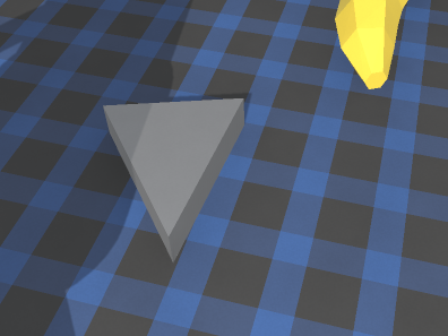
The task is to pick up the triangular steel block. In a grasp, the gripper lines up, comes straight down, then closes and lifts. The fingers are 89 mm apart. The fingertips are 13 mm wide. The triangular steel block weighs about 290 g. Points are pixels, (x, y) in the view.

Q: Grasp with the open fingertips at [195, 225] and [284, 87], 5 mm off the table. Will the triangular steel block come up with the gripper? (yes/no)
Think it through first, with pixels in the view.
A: Way in: a finger hits the triangular steel block at [176, 203].
Answer: no
